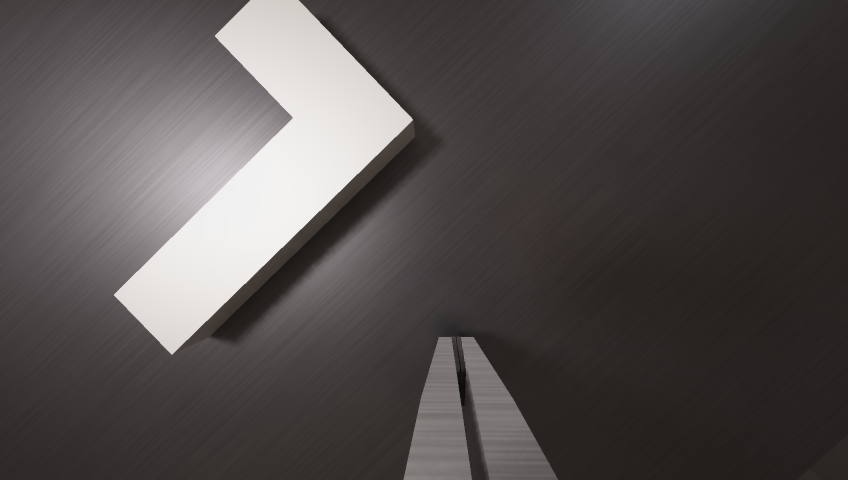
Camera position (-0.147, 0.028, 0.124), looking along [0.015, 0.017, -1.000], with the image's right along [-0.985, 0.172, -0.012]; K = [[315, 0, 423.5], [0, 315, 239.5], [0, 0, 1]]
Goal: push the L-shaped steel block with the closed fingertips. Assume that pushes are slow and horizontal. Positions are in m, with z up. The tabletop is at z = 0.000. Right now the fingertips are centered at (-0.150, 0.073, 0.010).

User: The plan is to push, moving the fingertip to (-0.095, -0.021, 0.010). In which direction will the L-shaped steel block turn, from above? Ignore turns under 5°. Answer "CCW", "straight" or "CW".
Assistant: CCW
